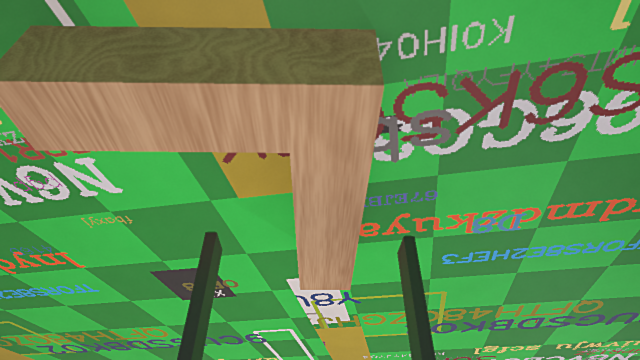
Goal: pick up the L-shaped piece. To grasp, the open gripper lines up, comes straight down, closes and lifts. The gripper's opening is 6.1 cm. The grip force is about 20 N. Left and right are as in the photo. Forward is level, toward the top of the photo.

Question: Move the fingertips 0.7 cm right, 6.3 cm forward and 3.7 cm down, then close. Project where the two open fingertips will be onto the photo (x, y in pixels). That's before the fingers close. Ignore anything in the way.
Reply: (222, 4) and (444, 11)

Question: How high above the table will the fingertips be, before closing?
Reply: 0.9 cm

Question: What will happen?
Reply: The fingers miss it, and close on air.
